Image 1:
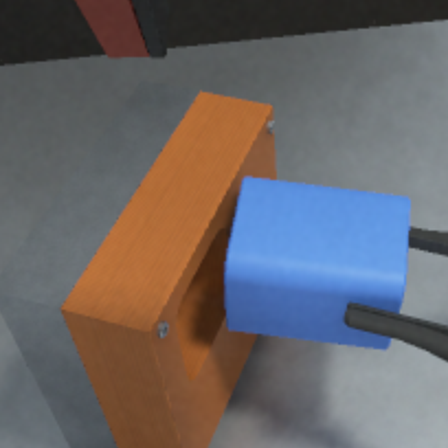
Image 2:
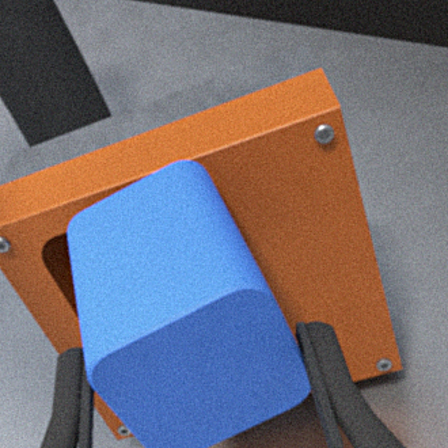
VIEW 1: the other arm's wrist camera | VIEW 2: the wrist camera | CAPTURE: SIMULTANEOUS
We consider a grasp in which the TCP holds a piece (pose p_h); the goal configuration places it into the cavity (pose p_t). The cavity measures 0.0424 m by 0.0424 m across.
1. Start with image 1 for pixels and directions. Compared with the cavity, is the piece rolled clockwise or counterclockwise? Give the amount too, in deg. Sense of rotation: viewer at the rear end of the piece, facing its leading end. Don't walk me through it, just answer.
4° counterclockwise
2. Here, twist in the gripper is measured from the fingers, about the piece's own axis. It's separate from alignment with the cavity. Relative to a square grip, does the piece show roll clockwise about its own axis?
no
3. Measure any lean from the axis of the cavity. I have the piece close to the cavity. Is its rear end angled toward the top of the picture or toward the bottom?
Top
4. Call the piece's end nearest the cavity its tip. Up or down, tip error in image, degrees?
Down 7°
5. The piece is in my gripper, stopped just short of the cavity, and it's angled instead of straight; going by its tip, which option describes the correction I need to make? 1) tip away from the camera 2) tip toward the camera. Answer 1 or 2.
1
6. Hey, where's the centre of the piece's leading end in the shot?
[235, 254]
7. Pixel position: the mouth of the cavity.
[207, 305]
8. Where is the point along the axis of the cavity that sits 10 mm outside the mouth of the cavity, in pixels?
[234, 312]
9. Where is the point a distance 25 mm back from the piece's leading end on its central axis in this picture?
[309, 263]
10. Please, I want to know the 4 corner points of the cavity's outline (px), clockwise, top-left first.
[224, 218], [234, 297], [190, 389], [173, 315]
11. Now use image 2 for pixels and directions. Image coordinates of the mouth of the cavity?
[127, 278]
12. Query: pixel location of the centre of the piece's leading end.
[159, 243]
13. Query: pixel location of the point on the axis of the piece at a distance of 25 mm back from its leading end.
[178, 297]
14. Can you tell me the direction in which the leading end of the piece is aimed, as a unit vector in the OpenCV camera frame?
[-0.21, -0.61, 0.77]
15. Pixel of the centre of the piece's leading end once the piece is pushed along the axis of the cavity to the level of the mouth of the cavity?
[160, 233]
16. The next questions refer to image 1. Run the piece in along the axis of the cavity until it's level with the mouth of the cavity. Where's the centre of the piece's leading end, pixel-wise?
[220, 250]
